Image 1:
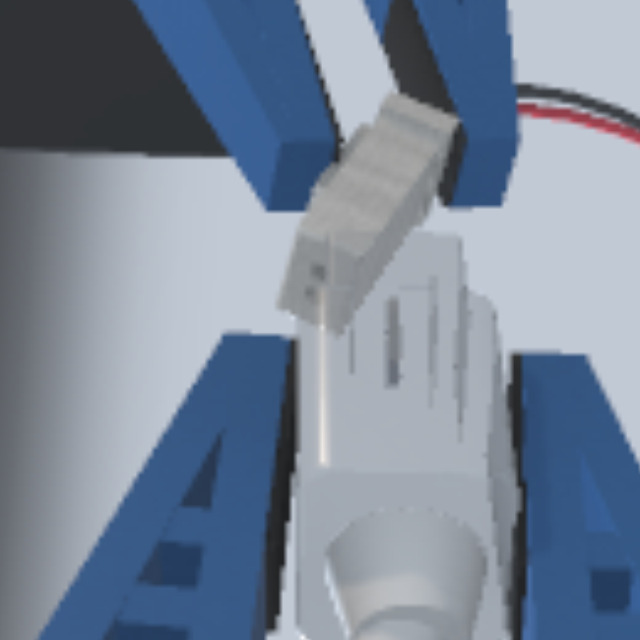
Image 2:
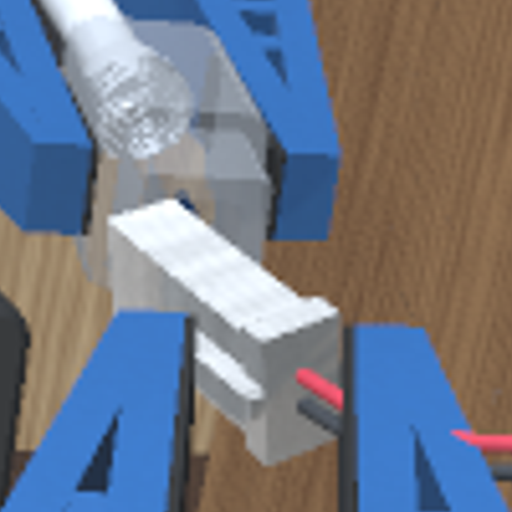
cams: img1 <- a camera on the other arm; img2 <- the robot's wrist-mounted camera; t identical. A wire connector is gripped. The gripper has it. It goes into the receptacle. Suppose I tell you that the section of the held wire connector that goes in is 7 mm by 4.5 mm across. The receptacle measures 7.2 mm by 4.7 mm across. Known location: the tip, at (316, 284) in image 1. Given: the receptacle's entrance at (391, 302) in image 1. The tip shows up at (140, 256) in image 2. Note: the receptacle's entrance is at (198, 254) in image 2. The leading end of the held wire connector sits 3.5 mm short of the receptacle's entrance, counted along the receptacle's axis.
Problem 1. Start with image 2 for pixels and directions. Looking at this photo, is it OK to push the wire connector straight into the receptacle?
Not yet. Swing the wire connector's back end 19° left and 11° to the near side, pivoting on its tip. Roll it 12° clockwise, as seen from its back end. Shift the wire connector 3.3 mm right and 3.2 mm to the far side. Then guide it straight in.
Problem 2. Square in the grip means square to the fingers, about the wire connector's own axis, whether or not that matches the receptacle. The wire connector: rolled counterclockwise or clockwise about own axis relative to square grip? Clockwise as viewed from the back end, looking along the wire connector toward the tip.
counterclockwise
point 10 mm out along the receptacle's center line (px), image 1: (386, 213)
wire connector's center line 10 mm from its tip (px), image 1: (374, 204)
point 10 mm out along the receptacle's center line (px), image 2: (232, 328)
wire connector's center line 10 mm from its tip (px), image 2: (232, 333)
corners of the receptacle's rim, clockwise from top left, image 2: (168, 199), (244, 204), (228, 306), (154, 303)
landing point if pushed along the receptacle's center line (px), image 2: (130, 231)
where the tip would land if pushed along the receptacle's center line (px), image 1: (316, 317)
